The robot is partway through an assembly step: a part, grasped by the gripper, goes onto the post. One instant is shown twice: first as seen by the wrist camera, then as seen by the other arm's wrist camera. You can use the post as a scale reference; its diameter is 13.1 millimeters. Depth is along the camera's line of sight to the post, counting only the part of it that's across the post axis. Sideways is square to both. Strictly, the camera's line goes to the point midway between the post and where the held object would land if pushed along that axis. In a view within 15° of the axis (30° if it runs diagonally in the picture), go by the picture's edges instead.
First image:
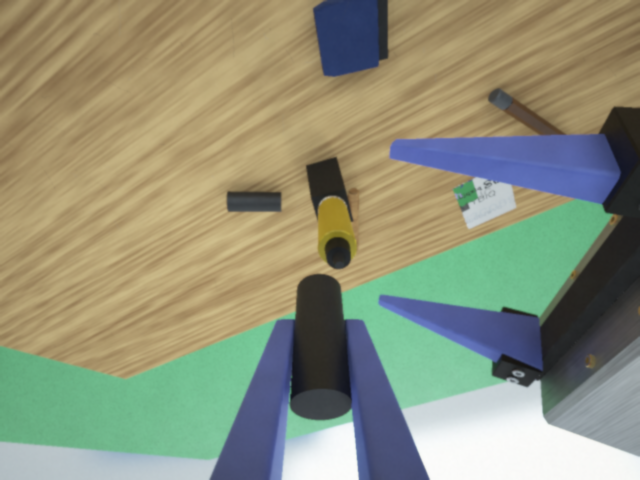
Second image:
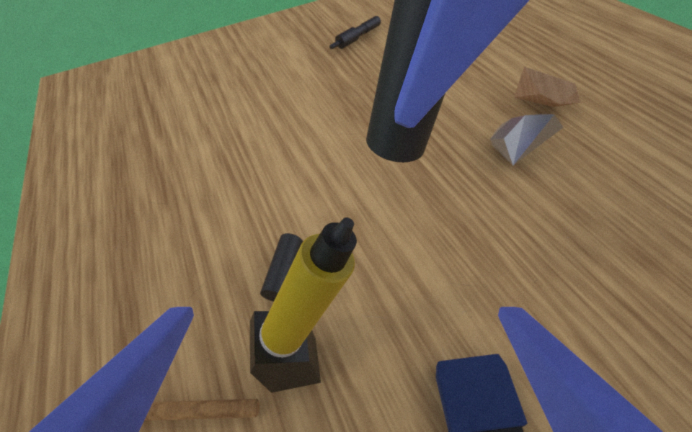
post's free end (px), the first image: (339, 265)
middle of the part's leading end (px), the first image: (319, 289)
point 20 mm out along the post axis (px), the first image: (342, 288)
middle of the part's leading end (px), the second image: (395, 144)
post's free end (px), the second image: (348, 222)
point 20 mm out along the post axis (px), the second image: (375, 176)
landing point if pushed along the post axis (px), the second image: (359, 204)
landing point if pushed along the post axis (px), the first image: (319, 259)
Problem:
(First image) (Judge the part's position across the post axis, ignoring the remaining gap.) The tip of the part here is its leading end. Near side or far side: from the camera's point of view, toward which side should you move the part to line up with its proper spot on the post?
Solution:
Far side
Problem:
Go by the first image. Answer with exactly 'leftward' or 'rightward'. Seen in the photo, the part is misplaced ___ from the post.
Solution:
leftward
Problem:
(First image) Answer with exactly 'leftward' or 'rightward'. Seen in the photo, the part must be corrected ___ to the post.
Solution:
rightward
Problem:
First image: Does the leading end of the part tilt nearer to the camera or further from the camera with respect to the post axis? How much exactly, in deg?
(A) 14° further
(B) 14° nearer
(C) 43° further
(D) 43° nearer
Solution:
B
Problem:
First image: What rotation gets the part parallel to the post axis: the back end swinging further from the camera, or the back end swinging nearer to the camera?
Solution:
nearer
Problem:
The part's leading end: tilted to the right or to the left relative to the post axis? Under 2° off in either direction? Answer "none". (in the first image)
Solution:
none
